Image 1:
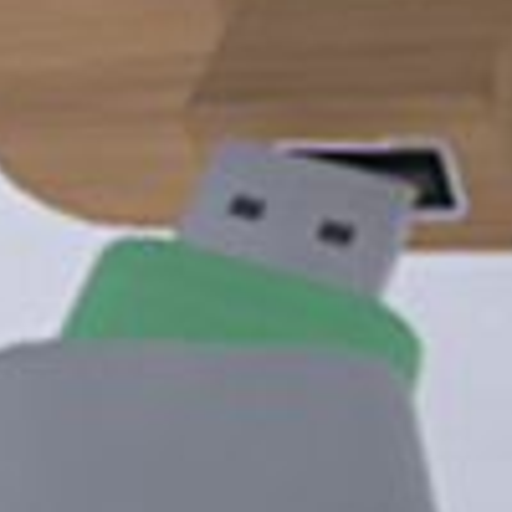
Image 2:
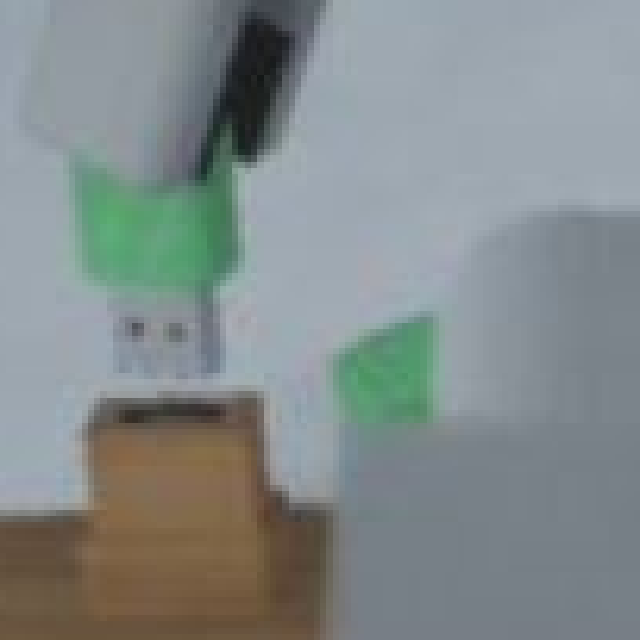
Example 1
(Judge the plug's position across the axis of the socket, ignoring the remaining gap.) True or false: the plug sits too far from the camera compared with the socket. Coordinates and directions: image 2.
True
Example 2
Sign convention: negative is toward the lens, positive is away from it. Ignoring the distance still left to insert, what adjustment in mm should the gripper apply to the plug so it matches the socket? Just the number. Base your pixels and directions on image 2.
-3.2
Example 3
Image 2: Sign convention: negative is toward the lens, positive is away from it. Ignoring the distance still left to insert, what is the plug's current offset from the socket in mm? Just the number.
3.2
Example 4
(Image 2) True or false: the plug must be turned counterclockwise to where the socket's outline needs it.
True
